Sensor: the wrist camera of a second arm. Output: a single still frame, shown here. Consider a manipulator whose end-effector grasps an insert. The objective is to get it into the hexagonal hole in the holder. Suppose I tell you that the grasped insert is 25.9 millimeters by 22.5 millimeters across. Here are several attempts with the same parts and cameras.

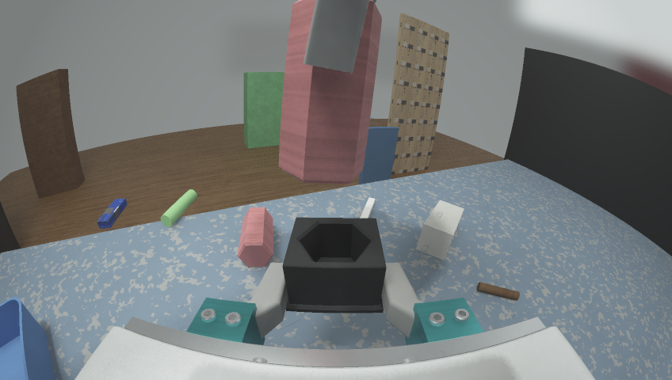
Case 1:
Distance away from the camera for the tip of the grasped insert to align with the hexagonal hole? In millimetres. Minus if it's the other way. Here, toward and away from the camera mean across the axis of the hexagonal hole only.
1.8
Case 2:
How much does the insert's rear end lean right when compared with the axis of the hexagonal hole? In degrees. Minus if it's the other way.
6.4
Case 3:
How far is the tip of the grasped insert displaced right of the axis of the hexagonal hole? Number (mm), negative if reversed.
-4.1
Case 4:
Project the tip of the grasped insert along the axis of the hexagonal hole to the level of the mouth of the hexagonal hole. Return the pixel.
(323, 242)

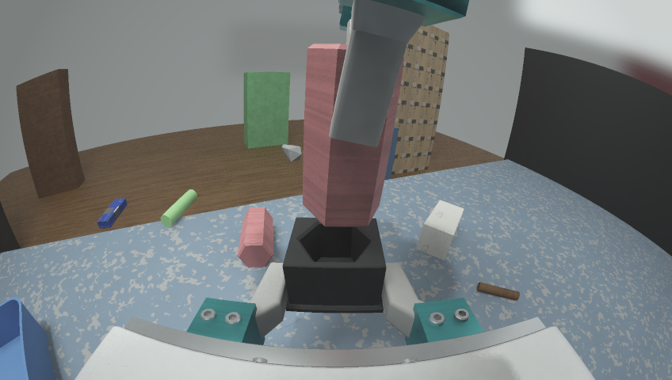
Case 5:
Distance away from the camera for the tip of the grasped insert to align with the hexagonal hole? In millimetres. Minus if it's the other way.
0.0
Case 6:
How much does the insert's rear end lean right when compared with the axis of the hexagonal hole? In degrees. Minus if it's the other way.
4.5
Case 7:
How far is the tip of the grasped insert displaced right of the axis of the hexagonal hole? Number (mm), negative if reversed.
2.2
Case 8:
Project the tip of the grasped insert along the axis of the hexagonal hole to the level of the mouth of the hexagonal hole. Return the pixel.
(341, 239)

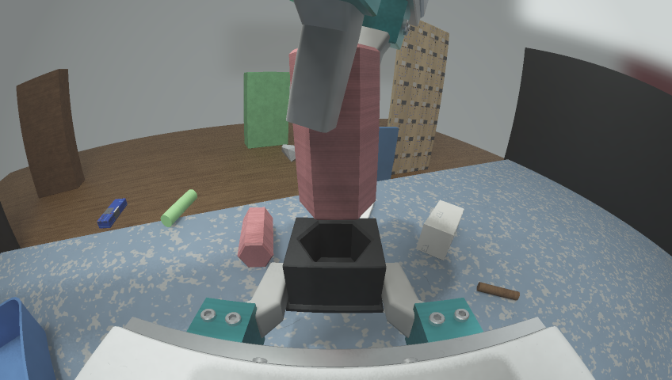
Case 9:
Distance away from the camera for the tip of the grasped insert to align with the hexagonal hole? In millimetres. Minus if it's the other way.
-2.0
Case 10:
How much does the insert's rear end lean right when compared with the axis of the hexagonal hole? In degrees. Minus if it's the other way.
-1.1
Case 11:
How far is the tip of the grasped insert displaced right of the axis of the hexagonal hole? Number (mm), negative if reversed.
0.8
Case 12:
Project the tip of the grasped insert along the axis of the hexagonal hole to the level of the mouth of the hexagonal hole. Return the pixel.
(337, 235)

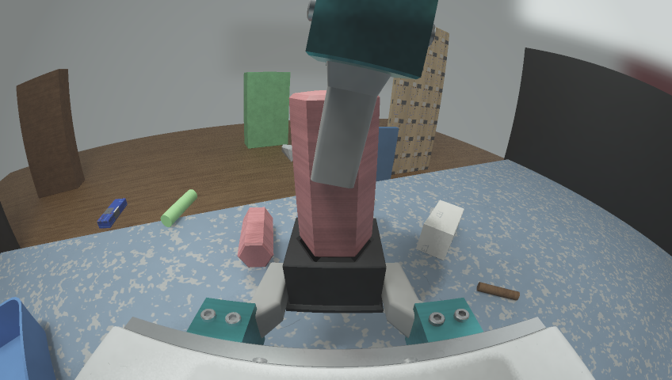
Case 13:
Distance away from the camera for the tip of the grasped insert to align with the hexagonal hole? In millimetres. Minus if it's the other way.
0.0
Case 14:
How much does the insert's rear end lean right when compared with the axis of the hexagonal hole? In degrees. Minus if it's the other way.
-0.3
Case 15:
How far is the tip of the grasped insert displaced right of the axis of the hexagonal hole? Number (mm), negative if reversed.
0.2
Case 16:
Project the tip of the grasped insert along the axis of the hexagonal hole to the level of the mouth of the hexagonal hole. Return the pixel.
(335, 239)

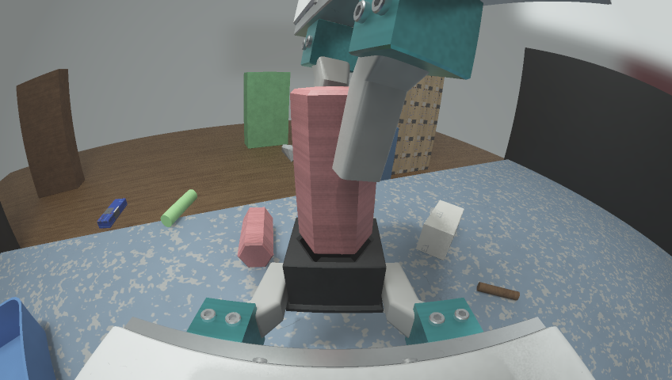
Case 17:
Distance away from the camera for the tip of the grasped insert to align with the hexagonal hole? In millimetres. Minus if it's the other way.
0.1
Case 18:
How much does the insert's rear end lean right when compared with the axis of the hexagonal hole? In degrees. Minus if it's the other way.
0.1
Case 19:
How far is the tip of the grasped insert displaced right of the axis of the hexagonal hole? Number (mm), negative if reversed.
0.1
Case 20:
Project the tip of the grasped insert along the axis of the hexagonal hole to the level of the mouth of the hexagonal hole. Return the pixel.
(335, 239)

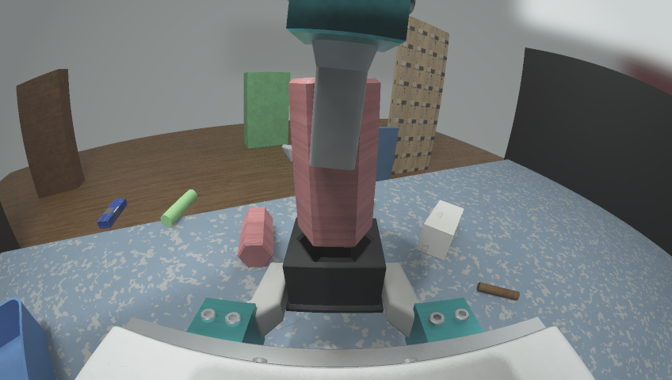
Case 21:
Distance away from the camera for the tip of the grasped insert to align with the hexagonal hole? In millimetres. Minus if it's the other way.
0.0
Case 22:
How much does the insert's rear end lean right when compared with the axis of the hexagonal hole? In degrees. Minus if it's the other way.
0.0
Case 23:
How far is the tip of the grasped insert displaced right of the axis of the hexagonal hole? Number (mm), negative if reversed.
-0.1
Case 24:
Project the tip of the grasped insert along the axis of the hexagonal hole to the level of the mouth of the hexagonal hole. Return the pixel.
(335, 239)

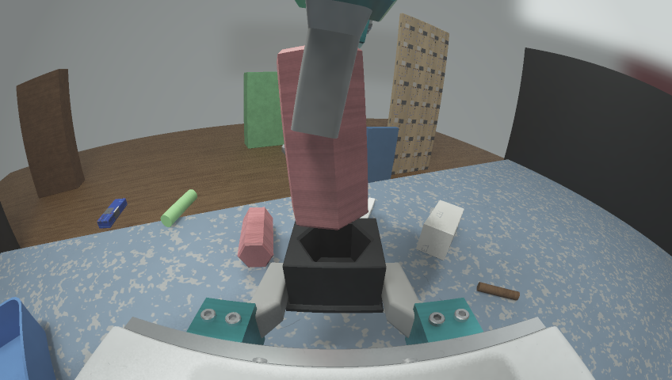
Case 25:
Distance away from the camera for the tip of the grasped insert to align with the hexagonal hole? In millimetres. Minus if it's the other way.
2.5
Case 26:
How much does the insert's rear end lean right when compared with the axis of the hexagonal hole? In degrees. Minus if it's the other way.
-3.4
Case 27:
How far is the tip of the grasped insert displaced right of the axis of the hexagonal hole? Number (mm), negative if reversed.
-2.1
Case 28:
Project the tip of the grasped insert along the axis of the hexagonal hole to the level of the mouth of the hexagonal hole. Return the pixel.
(329, 243)

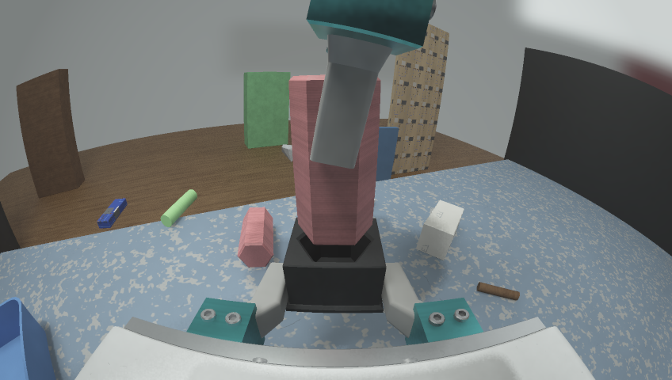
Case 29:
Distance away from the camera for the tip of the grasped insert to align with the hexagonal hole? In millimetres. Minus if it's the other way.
0.0
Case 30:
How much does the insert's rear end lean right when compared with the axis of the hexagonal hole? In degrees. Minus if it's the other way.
0.0
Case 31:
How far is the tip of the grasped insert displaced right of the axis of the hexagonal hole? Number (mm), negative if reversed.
0.0
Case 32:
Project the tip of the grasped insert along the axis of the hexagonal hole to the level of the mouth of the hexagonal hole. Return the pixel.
(335, 239)
